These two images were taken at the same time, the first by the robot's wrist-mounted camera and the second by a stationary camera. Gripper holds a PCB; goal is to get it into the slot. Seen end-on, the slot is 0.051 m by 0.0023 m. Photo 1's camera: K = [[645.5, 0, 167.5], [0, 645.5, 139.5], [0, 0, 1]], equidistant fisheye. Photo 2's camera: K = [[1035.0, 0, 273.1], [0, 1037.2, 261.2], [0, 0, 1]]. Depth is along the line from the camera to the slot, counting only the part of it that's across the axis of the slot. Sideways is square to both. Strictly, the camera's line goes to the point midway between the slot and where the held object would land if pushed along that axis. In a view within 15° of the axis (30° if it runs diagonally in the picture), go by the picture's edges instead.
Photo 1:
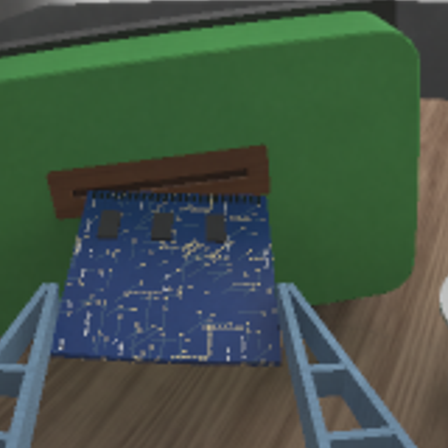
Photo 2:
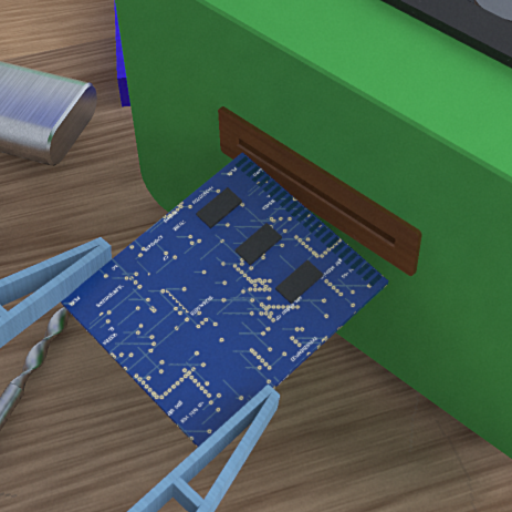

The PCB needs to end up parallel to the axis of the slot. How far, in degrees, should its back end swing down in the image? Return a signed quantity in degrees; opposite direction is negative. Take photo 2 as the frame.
-1

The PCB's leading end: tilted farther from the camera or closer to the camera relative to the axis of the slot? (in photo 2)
Closer

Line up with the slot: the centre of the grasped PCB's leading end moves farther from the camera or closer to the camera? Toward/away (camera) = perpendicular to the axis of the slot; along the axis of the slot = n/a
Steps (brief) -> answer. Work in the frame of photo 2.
Photo 2: leading end at [313, 215], slot at [311, 189]
Photo 1: leading end at [177, 195], slot at [158, 184]
Let g be the gap along the axis, d the offset away from photo 2's camera, and s the offset downward in photo 2
s ≈ 5.1 mm
In photo 2 it looks 3.6 mm out along the axis: 0.85 g + 0.53 d - 0.01 s = 3.6
In photo 1 it looks 2.8 mm out along the axis: 0.44 g + 0.83 d + 0.33 s = 2.8
Solving: g = 5.2 mm, d = -1.4 mm
Answer: Farther

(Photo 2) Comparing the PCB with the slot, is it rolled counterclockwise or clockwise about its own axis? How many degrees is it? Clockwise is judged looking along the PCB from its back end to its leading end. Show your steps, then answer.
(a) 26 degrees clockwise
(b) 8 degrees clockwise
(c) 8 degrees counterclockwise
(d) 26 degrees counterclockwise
Across its leading end, its midline runs from [244, 154] to [387, 280]
Matched to the slot, that would run from [246, 162] to [387, 273]
So it's rolled about 8° clockwise
Answer: b
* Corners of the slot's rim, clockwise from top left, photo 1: [72, 191], [246, 169], [246, 176], [73, 198]
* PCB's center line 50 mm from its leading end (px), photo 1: [166, 331]
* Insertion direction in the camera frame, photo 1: [0.00, -0.38, 0.92]
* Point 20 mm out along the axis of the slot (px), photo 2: [256, 234]
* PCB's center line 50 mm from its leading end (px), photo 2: [157, 350]
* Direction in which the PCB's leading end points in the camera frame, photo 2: [0.72, -0.63, 0.29]
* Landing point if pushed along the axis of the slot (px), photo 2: [327, 204]
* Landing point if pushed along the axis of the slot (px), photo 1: [176, 186]
